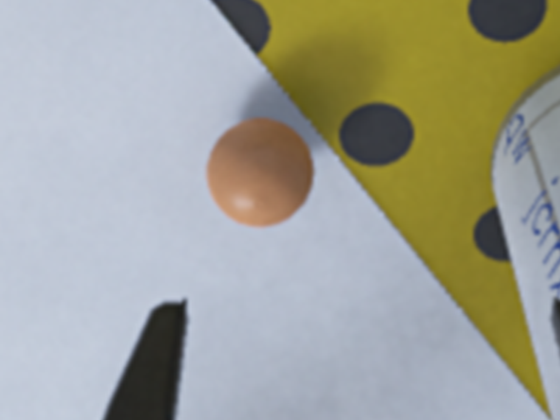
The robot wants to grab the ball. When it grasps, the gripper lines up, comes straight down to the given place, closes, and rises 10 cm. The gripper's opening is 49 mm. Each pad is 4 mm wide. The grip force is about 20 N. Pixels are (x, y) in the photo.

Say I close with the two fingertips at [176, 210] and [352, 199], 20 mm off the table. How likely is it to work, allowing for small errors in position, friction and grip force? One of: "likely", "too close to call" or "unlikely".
too close to call
